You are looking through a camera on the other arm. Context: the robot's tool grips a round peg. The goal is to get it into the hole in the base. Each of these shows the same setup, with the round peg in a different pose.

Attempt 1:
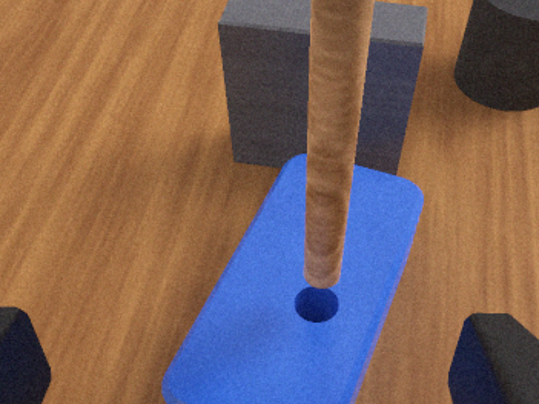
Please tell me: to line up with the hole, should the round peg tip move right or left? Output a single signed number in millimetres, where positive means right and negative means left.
-0.6

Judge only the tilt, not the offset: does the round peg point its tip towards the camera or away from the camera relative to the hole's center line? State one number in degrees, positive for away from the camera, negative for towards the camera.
0
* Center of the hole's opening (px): (316, 303)
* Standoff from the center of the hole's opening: 10.2 mm

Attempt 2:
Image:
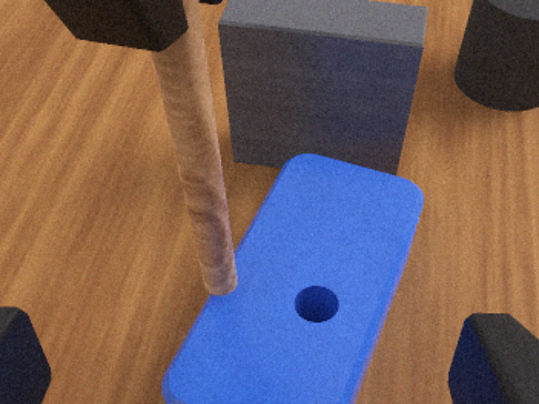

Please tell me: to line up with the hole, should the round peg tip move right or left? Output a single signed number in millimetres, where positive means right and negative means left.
19.9

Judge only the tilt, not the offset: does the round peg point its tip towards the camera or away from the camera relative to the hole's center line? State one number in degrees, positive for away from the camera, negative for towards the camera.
-1
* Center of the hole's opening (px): (316, 303)
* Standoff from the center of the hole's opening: 0.2 mm

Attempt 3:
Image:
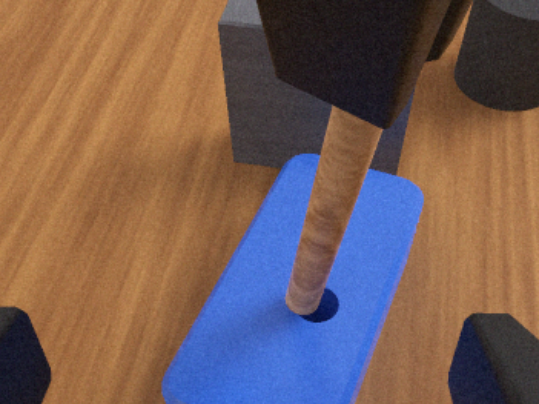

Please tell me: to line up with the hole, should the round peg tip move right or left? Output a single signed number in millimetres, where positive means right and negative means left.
3.1

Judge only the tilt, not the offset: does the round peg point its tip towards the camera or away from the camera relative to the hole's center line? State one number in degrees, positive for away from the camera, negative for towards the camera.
5
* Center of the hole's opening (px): (316, 303)
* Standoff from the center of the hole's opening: 1.2 mm

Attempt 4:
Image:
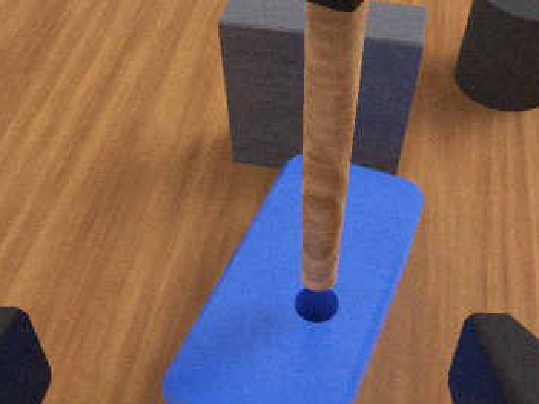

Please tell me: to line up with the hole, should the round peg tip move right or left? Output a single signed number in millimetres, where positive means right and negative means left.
0.0

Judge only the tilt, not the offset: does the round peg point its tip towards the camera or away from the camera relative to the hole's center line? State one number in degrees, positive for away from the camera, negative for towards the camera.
0
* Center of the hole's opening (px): (316, 303)
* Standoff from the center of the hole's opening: 8.9 mm

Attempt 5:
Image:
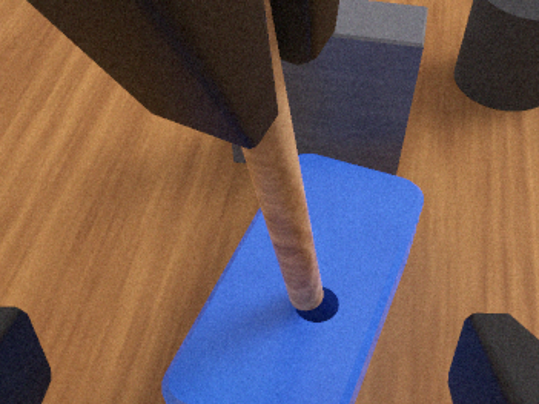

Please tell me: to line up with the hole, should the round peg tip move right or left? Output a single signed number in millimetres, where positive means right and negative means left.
2.2

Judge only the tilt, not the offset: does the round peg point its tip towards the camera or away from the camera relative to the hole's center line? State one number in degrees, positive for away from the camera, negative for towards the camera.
9
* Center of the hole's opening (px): (316, 303)
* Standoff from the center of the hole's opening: 1.7 mm

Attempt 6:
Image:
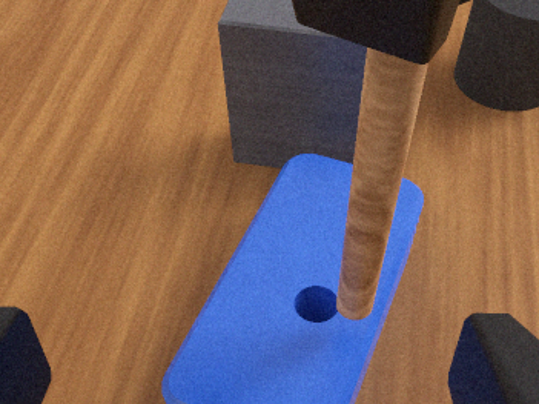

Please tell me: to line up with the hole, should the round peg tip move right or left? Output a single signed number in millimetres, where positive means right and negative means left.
-7.6

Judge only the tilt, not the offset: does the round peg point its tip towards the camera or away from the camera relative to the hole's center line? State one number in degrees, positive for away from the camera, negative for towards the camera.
0
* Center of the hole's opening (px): (316, 303)
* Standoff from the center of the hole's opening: 7.2 mm
